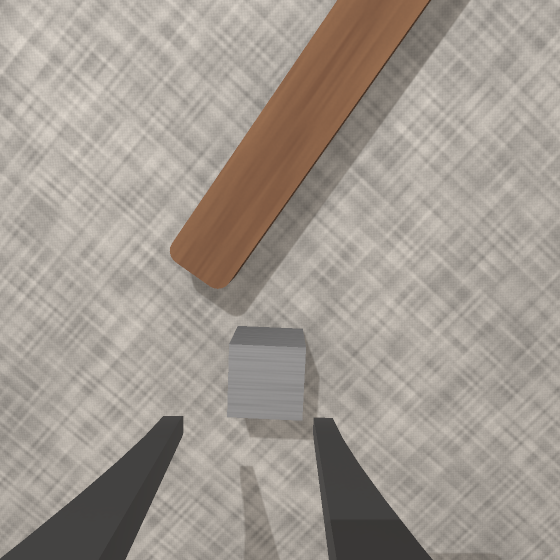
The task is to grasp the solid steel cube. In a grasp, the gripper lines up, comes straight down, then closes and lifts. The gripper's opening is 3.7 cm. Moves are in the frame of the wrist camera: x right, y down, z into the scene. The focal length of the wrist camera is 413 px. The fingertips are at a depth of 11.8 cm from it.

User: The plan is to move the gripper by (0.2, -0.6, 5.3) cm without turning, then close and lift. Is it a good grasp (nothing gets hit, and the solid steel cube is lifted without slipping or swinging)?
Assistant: Yes.
